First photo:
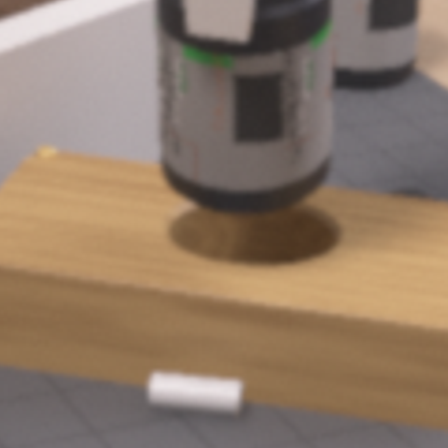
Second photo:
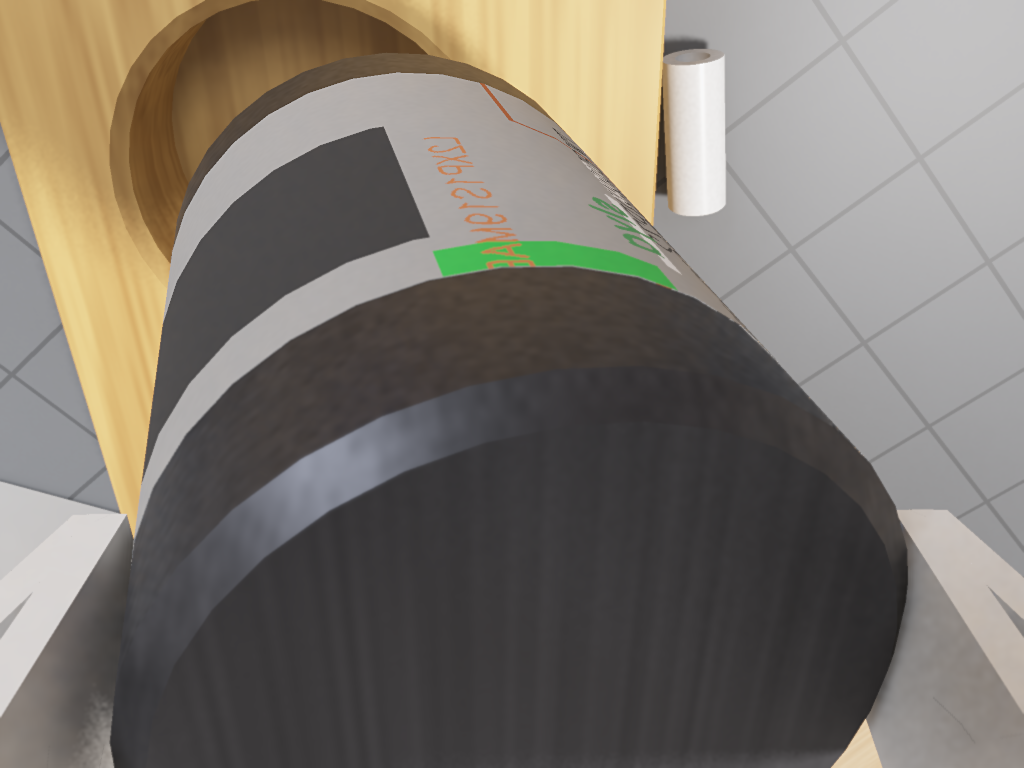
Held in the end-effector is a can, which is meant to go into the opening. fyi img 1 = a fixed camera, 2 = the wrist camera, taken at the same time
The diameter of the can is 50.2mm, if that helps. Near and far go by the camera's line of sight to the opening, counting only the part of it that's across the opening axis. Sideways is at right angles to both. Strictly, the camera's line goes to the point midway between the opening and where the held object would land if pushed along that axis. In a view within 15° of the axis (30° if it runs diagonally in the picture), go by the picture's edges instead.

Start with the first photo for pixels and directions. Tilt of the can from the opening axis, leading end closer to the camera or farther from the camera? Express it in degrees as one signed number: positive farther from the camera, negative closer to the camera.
13
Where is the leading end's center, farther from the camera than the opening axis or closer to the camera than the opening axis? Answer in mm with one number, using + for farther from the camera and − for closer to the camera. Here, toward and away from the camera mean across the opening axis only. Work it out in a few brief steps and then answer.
The first photo: leading end at (246, 169), opening at (252, 228)
The second photo: leading end at (396, 264), opening at (308, 191)
Let g be the gap along the axis, d the offset away from the first photo's camera, and s the offset to the right in the first photo
s ≈ -3.0 mm
In the first photo it looks 17.3 mm out along the axis: 0.92 g + 0.4 d = 17.3
In the second photo it looks 12.8 mm across the axis (right is positive): -0.73 d - 0.68 s = 12.8
Solving: g = 25.2 mm, d = -14.7 mm
Answer: -14.7
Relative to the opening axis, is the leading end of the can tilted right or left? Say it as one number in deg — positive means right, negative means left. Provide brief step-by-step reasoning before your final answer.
Leading end at (246, 169)
30 mm back along its center line: (244, 83)
If it were straight, that would be at (251, 73)
The difference has a component of 6.3 px left
At about 3.45 px/mm, that's 6.3 / 3.45 = 1.8 mm
Its rear end leans asin(1.8 / 30) = 3° that way, so its leading end points right
Answer: 3
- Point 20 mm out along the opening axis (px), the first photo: (256, 167)
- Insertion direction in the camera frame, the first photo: [-0.08, 0.95, 0.29]
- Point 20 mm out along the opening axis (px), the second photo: (280, 249)
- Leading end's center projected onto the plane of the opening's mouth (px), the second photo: (413, 189)
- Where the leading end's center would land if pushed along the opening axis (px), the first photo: (241, 247)
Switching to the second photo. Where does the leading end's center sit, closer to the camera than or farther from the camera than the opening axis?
Closer
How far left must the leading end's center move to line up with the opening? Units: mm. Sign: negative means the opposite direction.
13.6
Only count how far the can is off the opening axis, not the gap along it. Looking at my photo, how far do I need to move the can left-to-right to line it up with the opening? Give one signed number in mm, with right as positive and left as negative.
-13.6 mm
